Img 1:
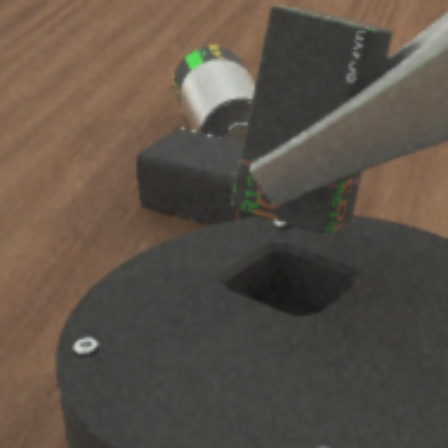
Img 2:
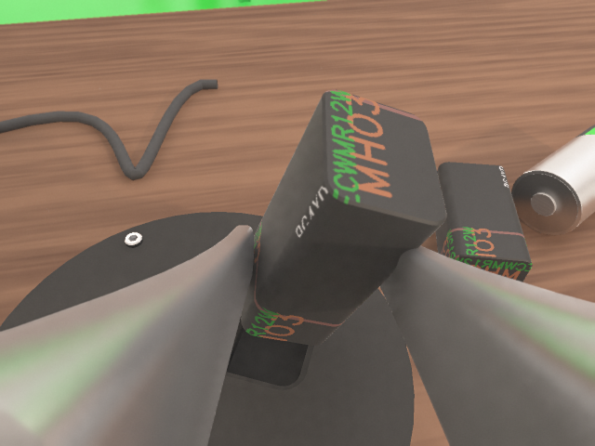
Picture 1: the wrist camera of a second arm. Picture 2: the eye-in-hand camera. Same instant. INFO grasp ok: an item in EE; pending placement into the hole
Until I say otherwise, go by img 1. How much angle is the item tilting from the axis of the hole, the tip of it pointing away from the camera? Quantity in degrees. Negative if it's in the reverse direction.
-16
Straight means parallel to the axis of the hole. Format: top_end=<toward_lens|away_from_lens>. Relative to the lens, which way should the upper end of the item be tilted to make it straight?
top_end=toward_lens
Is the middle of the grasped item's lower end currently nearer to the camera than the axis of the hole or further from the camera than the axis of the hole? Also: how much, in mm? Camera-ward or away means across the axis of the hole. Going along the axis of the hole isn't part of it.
further, 6 mm
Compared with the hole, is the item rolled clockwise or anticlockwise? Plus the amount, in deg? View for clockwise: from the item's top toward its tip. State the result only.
anticlockwise, 15°
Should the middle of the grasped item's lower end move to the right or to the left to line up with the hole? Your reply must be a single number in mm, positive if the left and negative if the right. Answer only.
1
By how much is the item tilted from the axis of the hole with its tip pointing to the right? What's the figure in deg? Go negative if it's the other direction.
-13
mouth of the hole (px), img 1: [290, 277]
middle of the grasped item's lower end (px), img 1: [291, 215]
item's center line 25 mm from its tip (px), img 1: [309, 131]
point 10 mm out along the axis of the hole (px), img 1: [289, 248]
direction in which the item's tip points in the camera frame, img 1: [-0.22, 0.96, 0.16]
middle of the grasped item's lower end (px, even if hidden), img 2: [285, 290]
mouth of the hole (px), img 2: [268, 327]
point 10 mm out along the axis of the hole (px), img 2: [267, 309]
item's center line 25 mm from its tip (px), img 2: [318, 243]
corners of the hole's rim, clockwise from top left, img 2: [246, 278], [321, 295], [295, 387], [209, 364]
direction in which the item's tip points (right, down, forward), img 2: [-0.34, 0.57, 0.75]
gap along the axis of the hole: 18 mm
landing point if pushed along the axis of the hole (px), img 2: [286, 323]
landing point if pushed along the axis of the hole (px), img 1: [293, 267]
